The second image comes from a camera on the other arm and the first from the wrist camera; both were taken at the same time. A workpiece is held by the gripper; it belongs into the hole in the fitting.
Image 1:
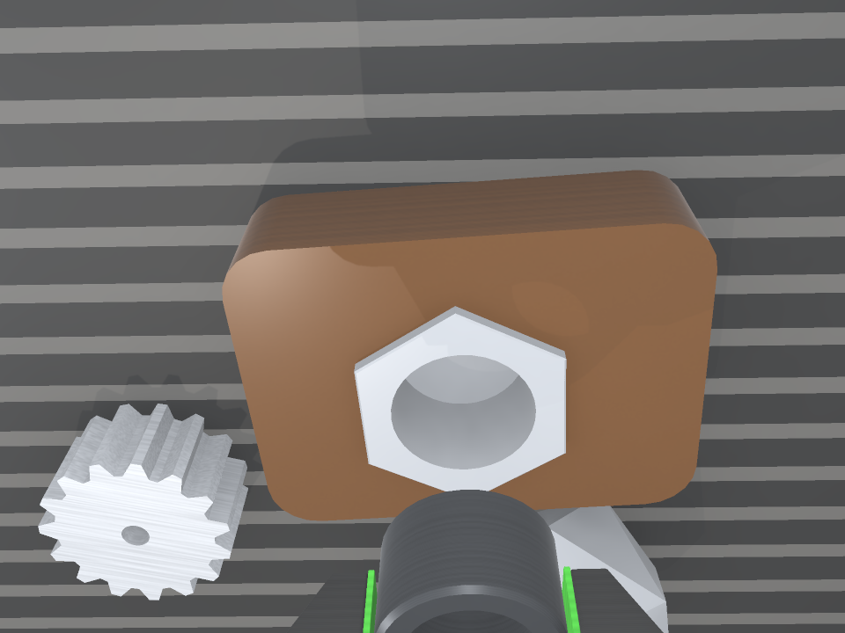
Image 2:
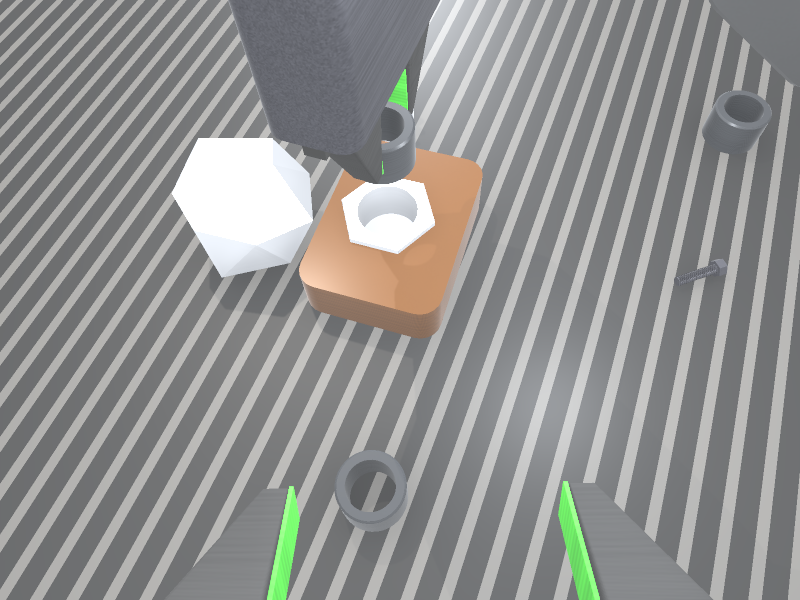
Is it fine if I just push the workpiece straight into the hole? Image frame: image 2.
Yes. It's lined up and straight, so guide it straight in.
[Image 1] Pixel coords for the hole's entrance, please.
[463, 414]
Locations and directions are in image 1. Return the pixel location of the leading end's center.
[468, 554]
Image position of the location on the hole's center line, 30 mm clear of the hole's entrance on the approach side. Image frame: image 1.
[467, 520]
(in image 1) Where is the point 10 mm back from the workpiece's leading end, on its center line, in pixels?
[469, 601]
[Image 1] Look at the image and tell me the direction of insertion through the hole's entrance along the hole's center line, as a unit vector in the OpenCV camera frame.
[0.01, -0.53, 0.85]
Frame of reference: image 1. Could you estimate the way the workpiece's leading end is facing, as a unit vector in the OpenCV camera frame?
[0.02, -0.53, 0.85]
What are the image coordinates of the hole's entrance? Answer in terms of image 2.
[387, 210]
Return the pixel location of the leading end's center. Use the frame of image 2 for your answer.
[382, 158]
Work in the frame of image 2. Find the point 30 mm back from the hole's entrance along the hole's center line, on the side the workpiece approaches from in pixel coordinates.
[383, 170]
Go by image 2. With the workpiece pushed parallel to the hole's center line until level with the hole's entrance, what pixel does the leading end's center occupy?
[387, 210]
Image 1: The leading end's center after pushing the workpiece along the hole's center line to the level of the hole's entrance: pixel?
[463, 415]
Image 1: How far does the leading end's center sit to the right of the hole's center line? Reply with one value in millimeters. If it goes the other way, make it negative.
0.0
